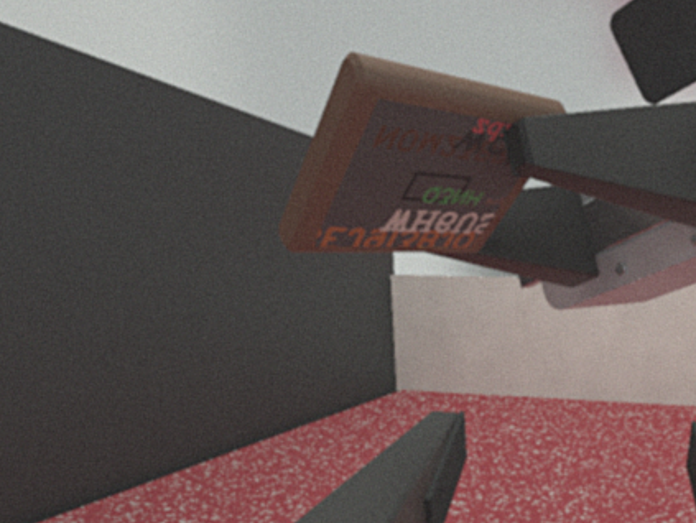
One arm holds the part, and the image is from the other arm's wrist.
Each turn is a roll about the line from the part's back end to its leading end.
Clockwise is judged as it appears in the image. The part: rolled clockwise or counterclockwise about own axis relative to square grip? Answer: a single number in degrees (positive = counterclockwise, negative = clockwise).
20.9

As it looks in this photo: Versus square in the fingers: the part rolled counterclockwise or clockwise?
counterclockwise

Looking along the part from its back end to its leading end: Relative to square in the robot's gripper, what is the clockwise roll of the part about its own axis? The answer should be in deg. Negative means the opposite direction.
20.9

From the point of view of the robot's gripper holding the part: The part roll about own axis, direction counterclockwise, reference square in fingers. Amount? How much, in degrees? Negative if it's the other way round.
-20.9
